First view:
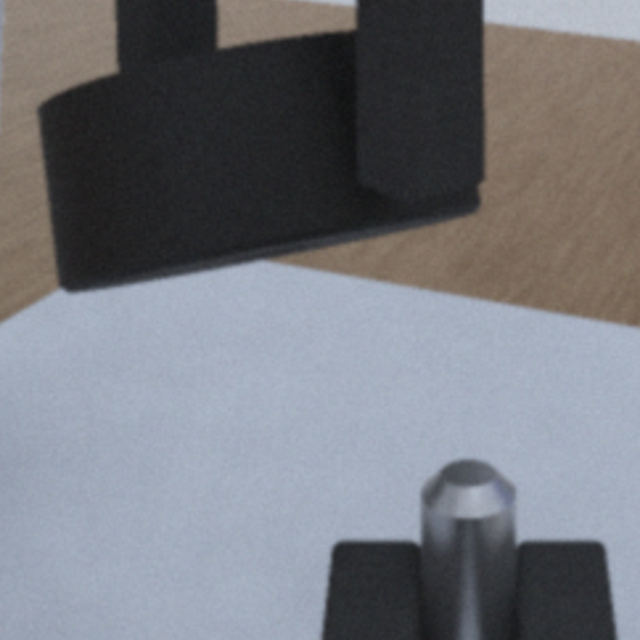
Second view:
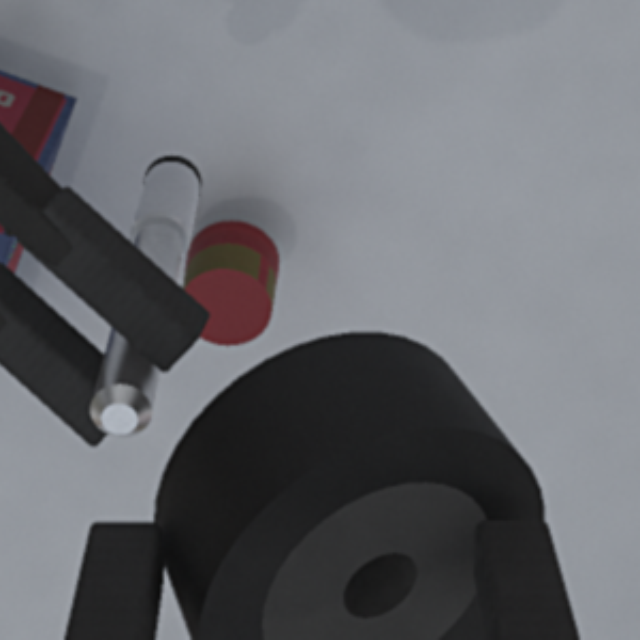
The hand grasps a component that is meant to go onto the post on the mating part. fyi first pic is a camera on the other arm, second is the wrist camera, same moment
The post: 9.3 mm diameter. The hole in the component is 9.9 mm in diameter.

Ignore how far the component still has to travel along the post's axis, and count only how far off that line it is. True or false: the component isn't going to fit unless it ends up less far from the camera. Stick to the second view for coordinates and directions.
False
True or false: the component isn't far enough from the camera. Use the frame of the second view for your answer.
True
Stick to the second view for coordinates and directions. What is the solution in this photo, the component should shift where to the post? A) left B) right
A
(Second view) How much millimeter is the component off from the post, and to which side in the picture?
28.6 mm to the right
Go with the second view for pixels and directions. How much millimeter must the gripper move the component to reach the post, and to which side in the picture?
28.6 mm to the left
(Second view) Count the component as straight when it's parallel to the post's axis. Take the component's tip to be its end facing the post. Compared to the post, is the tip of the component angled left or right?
Left.
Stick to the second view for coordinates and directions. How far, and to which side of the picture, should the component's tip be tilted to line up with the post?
22.7° to the right
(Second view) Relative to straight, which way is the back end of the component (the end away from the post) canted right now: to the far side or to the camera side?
Far side
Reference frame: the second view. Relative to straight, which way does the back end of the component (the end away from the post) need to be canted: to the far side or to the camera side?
Camera side
